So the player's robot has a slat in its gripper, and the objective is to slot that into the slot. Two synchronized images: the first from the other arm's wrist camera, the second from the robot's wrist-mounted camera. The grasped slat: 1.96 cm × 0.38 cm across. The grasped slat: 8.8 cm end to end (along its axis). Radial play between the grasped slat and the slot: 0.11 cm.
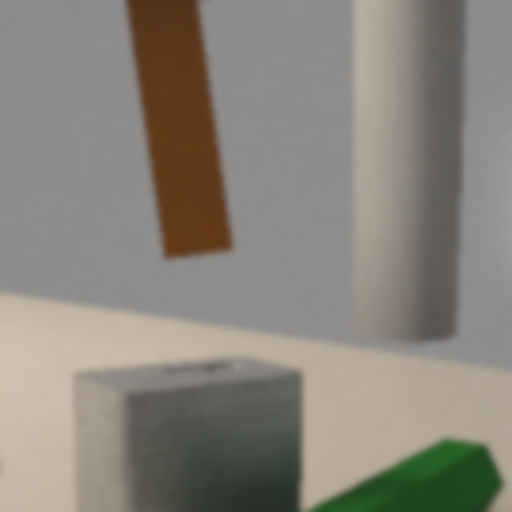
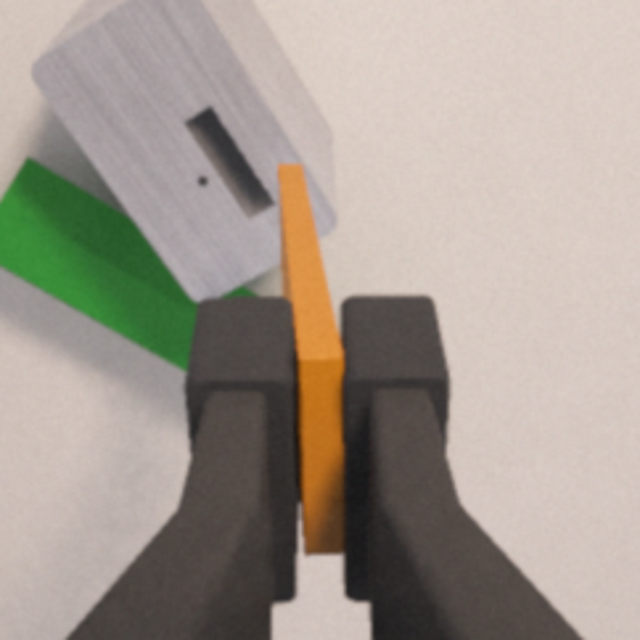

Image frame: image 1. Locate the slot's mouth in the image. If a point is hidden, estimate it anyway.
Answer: (199, 367)

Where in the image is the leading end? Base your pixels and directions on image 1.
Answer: (199, 255)

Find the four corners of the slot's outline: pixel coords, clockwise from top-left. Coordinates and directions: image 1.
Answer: (159, 369), (228, 362), (239, 365), (170, 373)

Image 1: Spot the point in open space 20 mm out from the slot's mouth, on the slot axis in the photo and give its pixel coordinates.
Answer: (199, 295)

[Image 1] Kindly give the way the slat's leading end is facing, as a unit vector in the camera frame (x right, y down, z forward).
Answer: [0.14, 0.98, 0.12]

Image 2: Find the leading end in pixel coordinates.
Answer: (291, 224)

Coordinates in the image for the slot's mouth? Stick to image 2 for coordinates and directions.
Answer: (230, 164)

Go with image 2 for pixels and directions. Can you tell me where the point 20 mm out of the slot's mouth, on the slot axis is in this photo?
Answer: (223, 203)

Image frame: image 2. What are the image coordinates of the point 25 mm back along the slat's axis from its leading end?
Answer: (297, 266)

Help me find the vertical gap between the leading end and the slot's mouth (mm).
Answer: 30

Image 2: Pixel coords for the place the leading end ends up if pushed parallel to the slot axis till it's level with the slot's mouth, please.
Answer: (293, 163)

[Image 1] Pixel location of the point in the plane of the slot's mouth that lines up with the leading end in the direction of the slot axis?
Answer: (199, 360)

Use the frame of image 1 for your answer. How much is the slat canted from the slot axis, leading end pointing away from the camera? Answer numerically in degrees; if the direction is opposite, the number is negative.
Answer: -3

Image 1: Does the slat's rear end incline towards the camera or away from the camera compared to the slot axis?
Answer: Away

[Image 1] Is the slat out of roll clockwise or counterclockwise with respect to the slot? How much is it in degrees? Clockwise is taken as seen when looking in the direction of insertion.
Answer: 30° clockwise

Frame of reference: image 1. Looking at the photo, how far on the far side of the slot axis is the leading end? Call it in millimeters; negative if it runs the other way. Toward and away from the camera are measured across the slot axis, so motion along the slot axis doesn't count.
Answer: 12

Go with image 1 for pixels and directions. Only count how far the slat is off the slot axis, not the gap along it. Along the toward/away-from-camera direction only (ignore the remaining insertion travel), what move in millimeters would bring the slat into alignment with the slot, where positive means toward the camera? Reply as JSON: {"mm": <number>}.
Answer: {"mm": 12}

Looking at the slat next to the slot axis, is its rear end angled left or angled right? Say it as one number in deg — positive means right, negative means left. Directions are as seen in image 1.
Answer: -8

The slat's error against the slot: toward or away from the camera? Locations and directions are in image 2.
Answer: Toward

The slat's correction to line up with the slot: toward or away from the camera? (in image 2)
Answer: Away

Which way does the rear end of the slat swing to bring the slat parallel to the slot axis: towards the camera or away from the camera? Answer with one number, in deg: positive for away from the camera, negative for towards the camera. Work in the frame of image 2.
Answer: 9

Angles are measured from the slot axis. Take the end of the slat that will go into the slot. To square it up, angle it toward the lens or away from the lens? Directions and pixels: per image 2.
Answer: Toward the lens

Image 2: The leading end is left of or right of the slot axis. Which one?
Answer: Right
